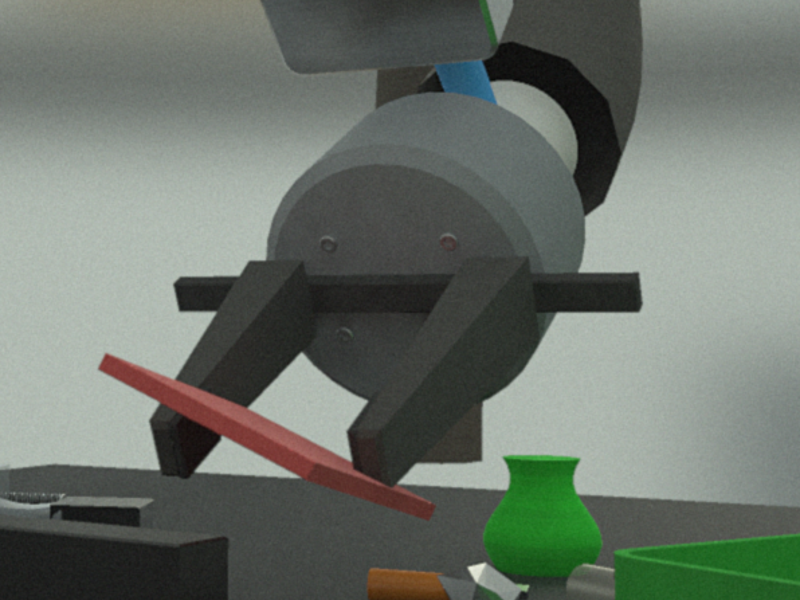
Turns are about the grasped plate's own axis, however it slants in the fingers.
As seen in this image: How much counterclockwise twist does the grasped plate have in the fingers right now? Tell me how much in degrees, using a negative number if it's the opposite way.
-22
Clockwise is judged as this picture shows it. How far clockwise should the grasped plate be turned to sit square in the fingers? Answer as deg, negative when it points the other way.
-22
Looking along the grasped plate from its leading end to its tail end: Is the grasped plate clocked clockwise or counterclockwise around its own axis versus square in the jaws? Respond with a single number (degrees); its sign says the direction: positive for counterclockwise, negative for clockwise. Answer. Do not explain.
-22
